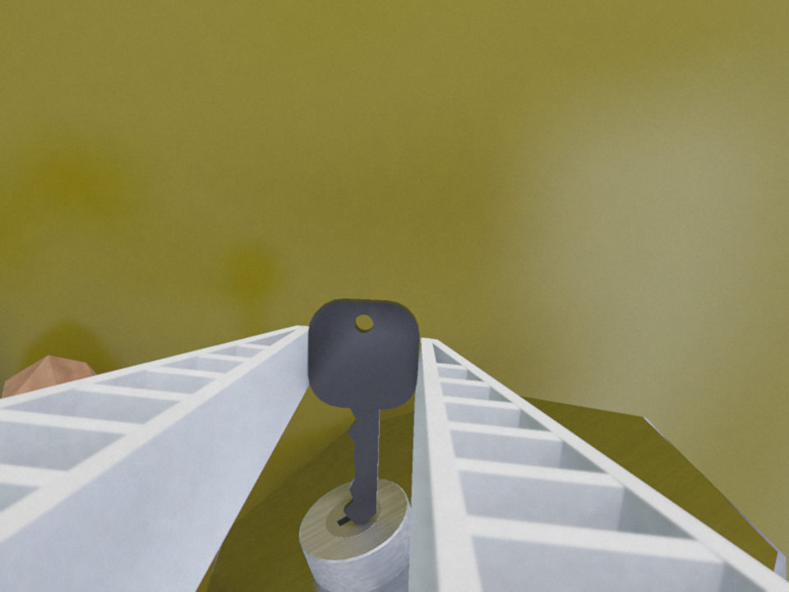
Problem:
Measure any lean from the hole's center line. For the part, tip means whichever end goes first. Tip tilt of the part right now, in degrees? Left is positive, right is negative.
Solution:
+18°

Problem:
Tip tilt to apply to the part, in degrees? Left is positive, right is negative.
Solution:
-18°

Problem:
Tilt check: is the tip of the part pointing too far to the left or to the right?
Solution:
left

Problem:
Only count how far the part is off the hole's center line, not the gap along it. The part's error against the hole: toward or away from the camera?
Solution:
Toward

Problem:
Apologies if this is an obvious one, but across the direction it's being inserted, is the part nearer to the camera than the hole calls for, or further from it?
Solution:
nearer

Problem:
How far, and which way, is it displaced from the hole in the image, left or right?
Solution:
0.9 mm right

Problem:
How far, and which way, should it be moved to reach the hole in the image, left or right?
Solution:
0.9 mm left

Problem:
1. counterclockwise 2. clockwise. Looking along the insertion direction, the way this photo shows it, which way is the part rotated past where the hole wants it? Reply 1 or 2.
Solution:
2

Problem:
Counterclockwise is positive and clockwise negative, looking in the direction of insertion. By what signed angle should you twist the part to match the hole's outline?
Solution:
+29°

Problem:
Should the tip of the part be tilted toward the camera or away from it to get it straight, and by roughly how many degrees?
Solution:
Away from the camera, 3°

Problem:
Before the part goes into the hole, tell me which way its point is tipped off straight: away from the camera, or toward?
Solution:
Toward

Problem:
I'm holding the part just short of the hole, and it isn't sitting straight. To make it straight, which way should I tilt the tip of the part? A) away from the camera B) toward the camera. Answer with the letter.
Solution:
A
